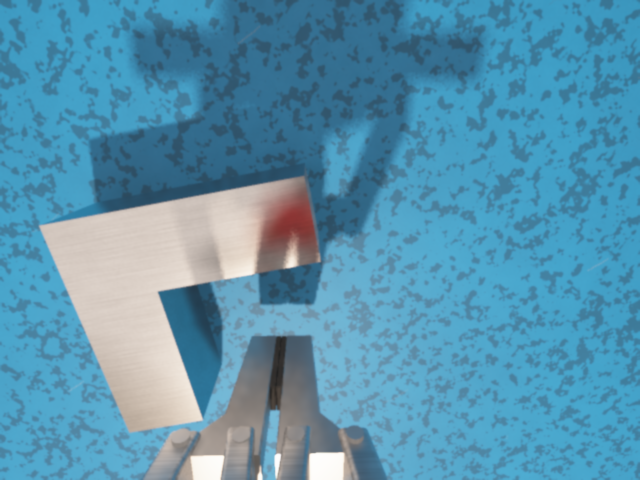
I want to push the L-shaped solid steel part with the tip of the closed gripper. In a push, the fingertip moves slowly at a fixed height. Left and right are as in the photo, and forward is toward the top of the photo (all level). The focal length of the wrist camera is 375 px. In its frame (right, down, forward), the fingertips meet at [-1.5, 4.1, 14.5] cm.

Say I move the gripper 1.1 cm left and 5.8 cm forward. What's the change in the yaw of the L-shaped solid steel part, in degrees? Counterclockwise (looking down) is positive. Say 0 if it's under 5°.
29
